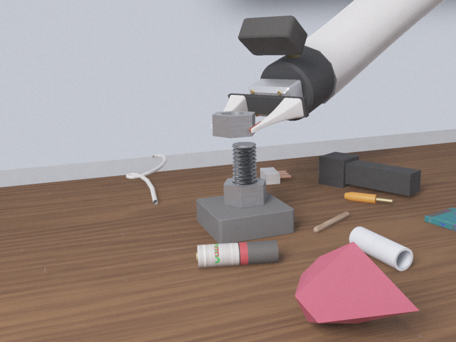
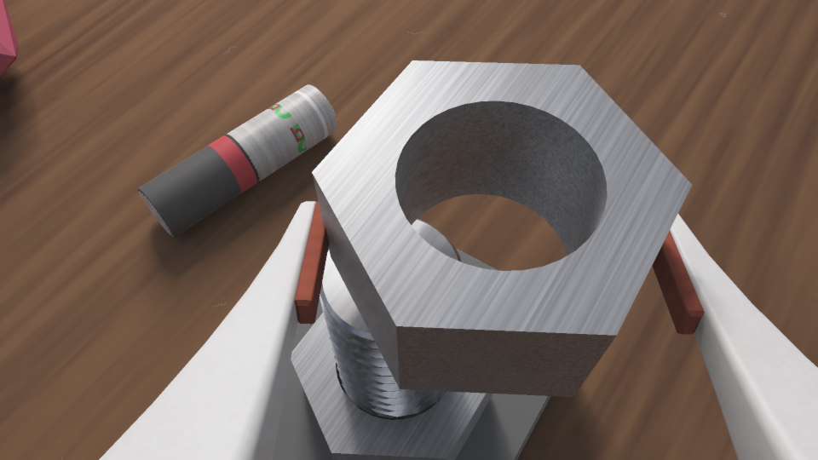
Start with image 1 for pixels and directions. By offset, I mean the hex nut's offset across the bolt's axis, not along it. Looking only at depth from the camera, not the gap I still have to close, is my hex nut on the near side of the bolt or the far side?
It's on the far side.
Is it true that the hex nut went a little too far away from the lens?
Yes
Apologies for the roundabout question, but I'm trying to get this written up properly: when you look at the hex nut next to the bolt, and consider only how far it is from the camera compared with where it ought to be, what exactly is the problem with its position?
It's too far from the camera
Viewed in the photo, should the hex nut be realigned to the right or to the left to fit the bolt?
Right
